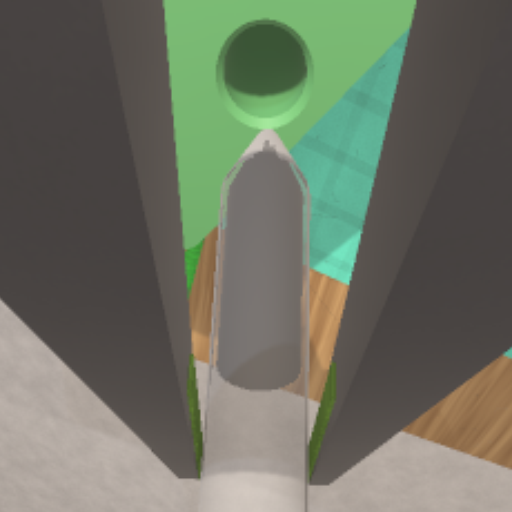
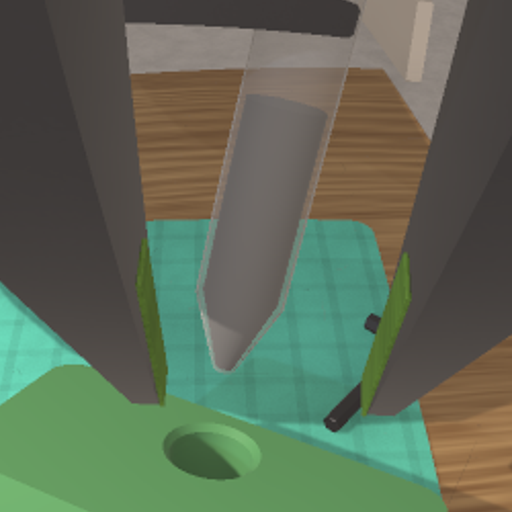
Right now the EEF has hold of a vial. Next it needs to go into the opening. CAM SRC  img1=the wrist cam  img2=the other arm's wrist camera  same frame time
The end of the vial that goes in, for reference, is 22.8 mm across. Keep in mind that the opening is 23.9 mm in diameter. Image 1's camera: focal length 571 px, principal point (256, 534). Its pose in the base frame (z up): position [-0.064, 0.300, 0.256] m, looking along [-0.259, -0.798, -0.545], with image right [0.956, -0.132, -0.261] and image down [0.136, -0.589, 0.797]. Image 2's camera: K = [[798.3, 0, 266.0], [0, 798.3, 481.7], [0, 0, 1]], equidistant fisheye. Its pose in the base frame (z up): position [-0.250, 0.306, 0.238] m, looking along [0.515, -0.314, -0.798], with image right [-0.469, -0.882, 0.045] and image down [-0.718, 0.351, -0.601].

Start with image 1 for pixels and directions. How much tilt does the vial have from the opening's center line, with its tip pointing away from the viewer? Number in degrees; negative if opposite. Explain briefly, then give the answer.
If it were straight, the vial would be seen about 33° from end-on
It's seen about 37° from end-on
Its back end leans 37 - 33 = 4° away from the viewer, so its tip points toward the viewer
Answer: -4
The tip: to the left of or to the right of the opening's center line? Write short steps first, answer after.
Tip at (267, 139), opening at (264, 78)
Gap along the axis ≈ 25.4 mm
Pushed straight in, it lands at (270, 79)
Its miss has a component of 5.3 px to the right
Scale that way ≈ 3.52 px/mm
Offset = 5.3 / 3.52 = 1.5 mm
Answer: right
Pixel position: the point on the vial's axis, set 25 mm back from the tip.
(264, 211)
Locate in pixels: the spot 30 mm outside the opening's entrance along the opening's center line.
(261, 149)
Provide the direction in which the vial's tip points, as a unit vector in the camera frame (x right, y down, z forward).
[0.04, -0.95, 0.31]
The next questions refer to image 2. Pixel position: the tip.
(223, 368)
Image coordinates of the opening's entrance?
(212, 449)
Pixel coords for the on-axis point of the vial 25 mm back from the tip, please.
(243, 282)
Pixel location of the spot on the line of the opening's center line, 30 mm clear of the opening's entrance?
(226, 355)
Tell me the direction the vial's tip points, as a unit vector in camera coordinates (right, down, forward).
[-0.23, 0.80, 0.56]
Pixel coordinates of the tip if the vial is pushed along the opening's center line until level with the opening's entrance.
(211, 446)
